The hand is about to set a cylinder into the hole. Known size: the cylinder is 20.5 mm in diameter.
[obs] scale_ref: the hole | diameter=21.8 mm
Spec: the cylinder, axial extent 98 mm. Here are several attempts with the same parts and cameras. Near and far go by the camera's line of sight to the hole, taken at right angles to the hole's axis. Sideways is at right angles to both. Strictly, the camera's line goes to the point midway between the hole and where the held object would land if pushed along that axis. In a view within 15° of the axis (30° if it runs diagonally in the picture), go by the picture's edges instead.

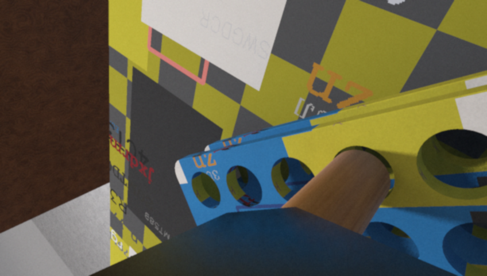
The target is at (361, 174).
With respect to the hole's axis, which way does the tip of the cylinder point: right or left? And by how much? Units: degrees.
0 degrees
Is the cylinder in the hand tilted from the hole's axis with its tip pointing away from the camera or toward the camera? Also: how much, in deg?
0 degrees
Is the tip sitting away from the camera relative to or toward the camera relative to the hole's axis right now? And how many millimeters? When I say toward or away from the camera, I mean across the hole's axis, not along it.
0.0 mm

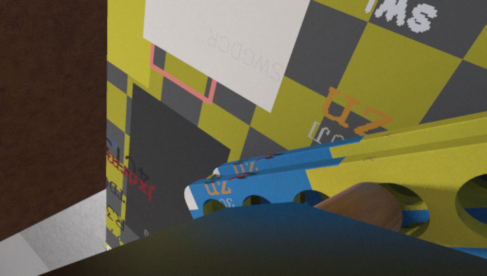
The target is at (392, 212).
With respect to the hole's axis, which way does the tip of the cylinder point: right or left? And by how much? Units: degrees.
right, 11 degrees
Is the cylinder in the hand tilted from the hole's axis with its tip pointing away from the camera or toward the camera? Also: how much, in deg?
away, 8 degrees
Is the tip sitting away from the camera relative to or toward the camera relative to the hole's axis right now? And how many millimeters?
away, 2.1 mm

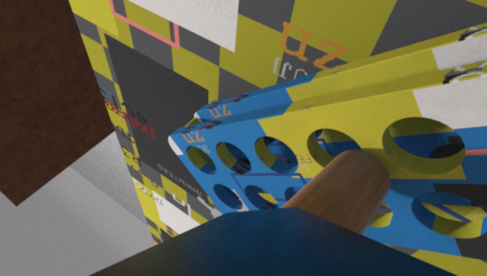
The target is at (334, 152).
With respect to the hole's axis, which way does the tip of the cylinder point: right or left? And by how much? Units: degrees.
right, 8 degrees
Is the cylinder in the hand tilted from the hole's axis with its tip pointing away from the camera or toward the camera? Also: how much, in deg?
away, 18 degrees

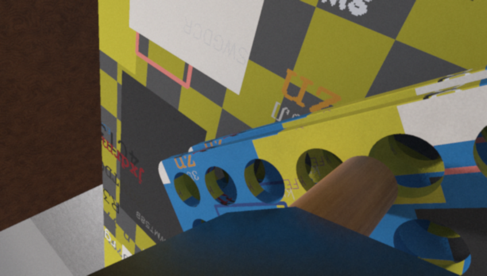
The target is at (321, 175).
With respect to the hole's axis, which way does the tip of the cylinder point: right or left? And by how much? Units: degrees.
right, 3 degrees
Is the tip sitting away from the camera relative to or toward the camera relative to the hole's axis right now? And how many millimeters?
toward, 10.2 mm

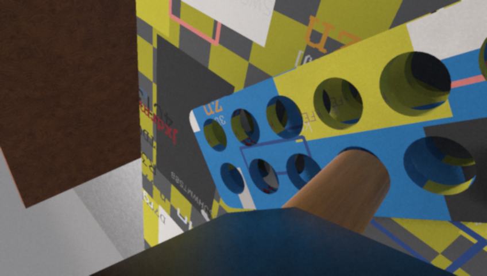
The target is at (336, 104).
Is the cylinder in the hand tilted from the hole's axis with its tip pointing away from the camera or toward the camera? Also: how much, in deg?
away, 6 degrees
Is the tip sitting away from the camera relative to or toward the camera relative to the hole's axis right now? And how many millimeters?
toward, 0.6 mm
